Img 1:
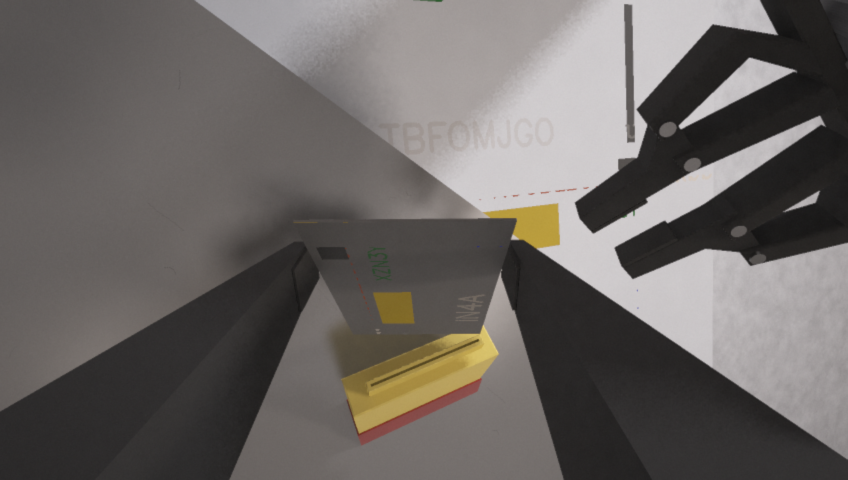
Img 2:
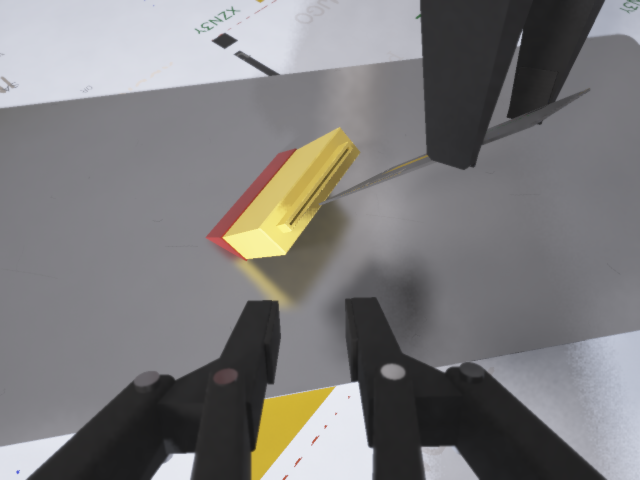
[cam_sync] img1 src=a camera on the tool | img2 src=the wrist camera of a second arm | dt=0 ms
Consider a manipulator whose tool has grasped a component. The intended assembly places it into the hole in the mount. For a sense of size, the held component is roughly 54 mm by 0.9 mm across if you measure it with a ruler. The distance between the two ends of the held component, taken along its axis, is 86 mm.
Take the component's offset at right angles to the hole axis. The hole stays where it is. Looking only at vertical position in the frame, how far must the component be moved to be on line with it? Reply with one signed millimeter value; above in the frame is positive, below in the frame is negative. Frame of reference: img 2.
+6 mm
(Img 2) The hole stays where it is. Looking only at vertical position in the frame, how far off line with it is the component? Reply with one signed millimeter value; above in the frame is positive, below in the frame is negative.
-6 mm
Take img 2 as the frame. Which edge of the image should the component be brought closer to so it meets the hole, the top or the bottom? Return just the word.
top
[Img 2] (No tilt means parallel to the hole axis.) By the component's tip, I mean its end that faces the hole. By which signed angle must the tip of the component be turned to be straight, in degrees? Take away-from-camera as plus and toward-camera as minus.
+6°
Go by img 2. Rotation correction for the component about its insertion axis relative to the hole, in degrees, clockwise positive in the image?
-24
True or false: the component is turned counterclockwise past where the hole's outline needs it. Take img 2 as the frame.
False
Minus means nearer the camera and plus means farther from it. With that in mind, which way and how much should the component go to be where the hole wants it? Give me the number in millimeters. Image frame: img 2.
-7 mm
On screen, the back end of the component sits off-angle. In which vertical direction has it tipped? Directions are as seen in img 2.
Up
